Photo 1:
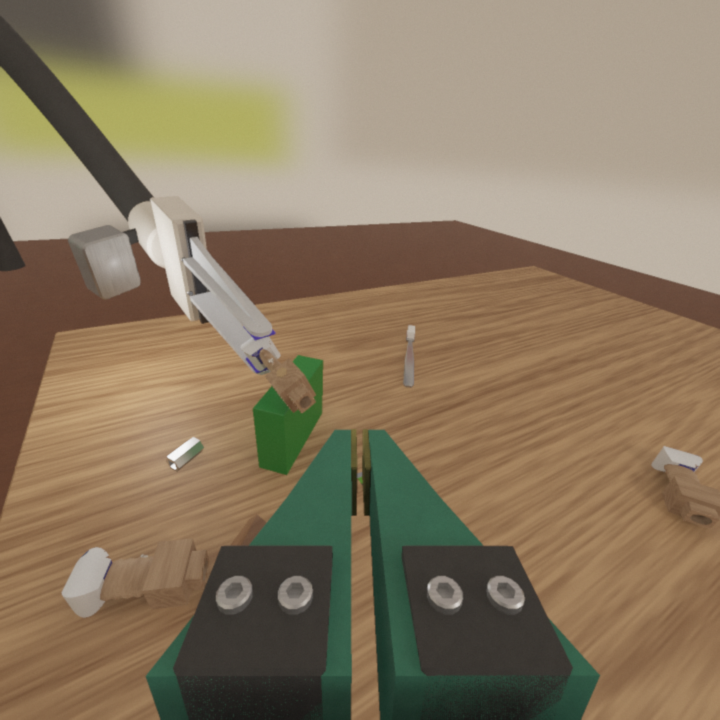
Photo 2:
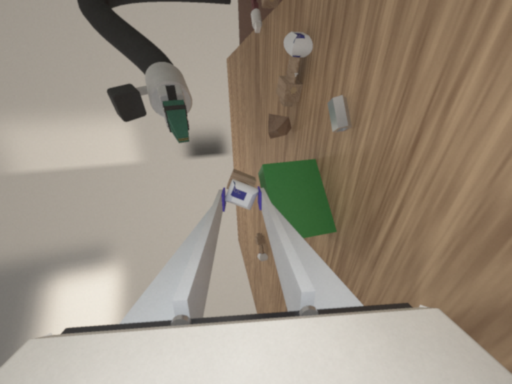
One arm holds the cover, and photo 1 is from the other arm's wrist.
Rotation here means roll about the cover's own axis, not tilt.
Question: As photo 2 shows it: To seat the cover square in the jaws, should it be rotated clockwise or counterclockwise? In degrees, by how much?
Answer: Counterclockwise, 24 deg

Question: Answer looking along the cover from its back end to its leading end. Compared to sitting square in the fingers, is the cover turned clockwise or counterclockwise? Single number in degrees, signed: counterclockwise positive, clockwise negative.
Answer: -24

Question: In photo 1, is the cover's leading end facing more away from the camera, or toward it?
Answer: Toward

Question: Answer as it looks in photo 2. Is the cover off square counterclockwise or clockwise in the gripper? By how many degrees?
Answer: Clockwise, 24 deg
